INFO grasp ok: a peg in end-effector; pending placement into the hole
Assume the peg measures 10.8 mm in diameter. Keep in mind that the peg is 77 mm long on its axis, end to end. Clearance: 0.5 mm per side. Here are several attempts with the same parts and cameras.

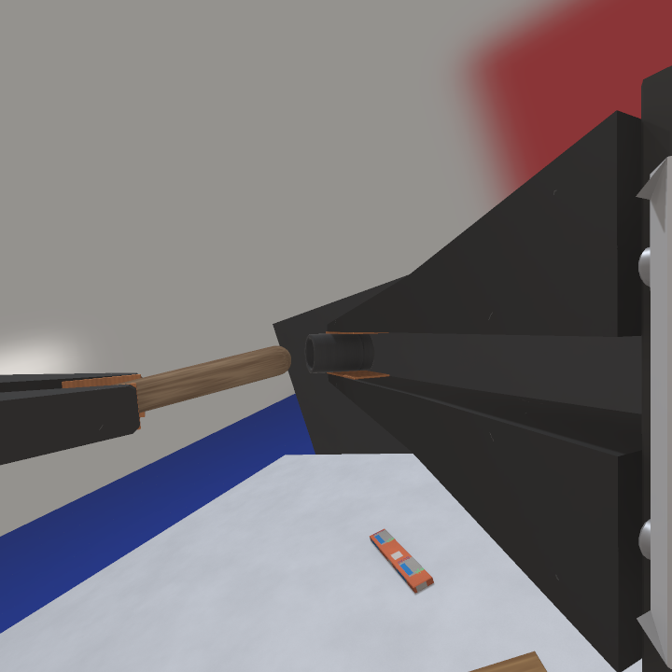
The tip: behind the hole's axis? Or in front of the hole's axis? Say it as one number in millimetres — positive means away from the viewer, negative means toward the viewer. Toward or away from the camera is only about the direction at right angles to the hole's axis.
-4.6

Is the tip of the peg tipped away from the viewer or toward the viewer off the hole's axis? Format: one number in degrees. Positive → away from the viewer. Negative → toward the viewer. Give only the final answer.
1.3

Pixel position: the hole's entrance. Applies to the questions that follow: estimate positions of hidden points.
(309, 353)

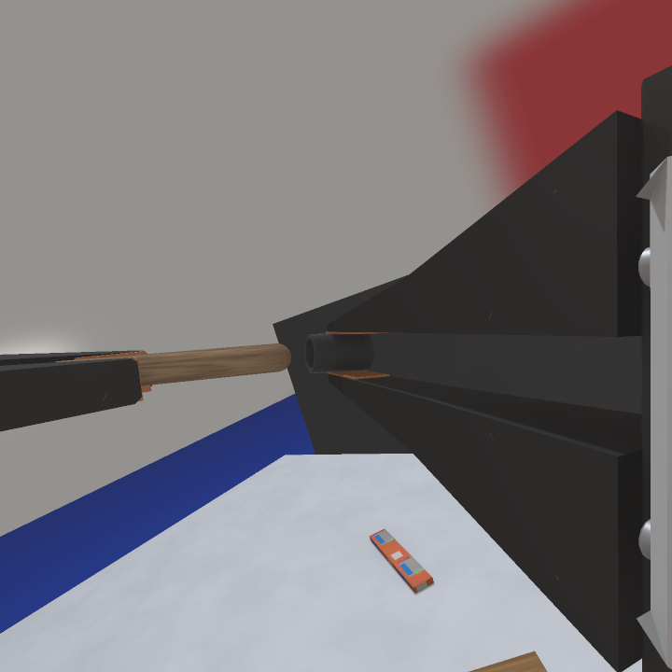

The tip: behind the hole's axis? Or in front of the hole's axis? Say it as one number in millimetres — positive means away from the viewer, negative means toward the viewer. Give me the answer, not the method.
2.4

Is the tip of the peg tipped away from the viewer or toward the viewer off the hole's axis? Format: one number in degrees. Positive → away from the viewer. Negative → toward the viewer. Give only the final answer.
-1.2

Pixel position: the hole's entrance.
(309, 353)

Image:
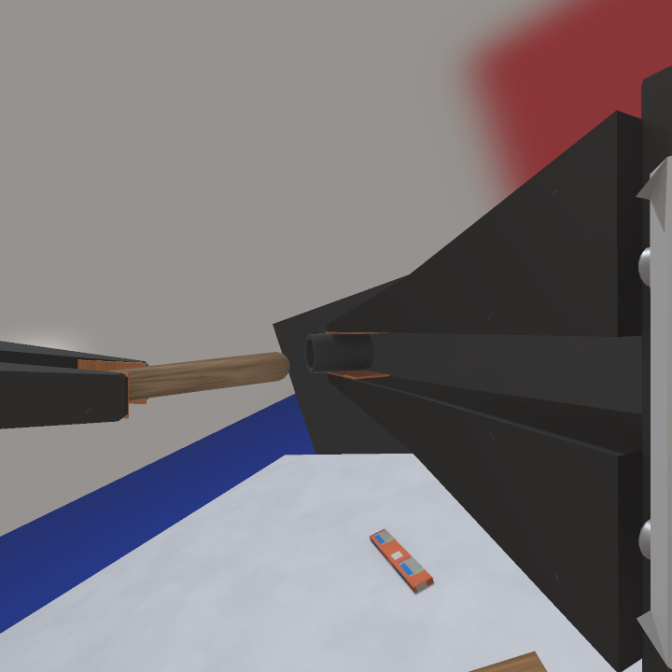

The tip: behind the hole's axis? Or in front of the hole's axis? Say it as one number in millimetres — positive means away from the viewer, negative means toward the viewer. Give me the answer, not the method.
-0.9

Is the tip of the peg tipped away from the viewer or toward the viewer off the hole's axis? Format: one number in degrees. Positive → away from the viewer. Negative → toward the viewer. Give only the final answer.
-2.5

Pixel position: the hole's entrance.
(309, 353)

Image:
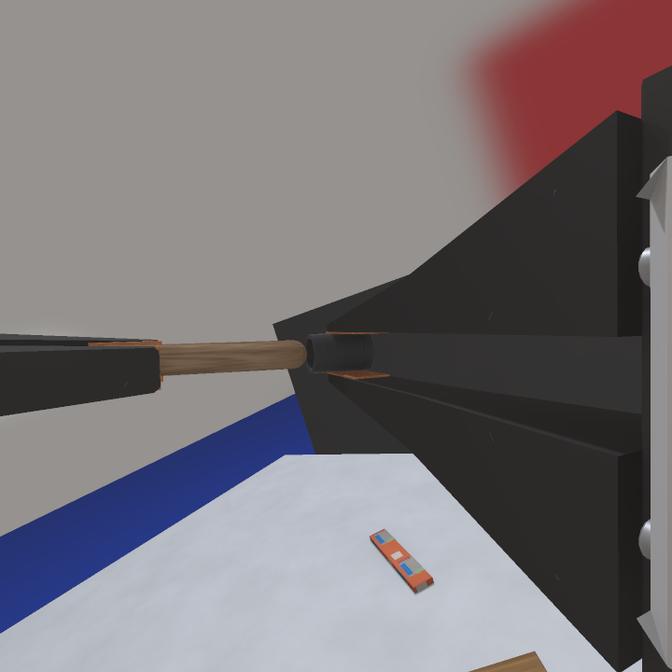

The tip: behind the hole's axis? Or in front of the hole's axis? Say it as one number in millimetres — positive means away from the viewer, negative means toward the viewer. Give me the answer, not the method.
0.0

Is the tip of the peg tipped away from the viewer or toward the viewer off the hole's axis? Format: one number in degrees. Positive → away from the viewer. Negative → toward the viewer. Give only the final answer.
0.0

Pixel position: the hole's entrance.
(309, 353)

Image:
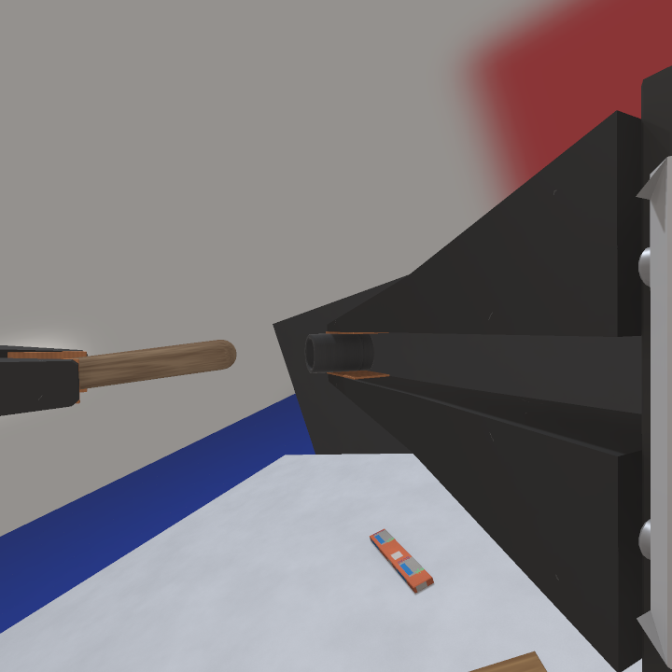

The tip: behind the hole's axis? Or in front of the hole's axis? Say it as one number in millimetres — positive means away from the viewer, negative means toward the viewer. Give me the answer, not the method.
-0.3

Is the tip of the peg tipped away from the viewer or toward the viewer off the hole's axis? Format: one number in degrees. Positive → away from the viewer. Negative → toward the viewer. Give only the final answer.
-7.7

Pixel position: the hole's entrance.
(309, 353)

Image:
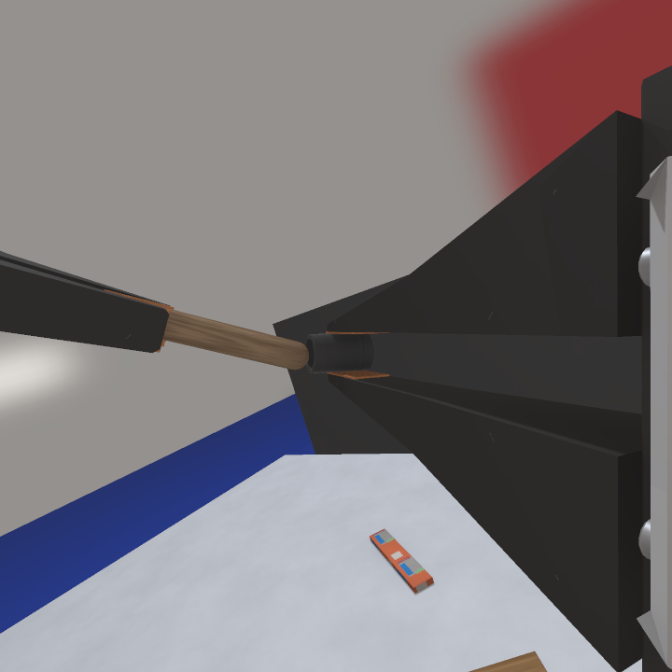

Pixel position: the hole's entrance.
(309, 353)

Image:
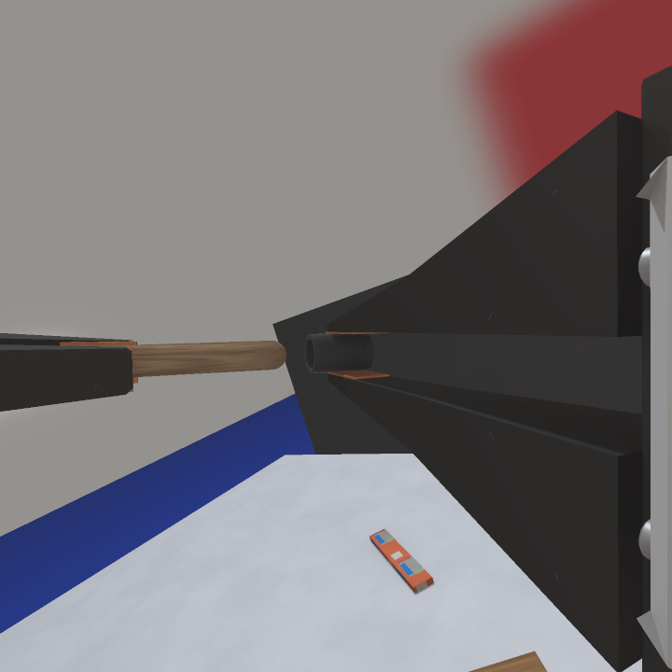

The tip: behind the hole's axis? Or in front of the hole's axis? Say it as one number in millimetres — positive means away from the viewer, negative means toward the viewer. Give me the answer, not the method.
-0.4

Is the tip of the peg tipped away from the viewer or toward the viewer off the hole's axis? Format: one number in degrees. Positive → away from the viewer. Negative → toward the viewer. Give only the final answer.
0.3

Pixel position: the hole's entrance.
(309, 353)
